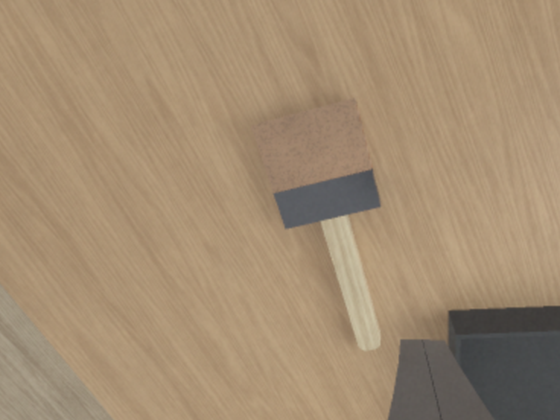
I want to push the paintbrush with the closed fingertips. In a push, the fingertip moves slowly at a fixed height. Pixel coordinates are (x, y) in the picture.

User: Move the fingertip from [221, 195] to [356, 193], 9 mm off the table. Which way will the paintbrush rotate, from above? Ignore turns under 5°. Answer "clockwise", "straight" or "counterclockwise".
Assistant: clockwise
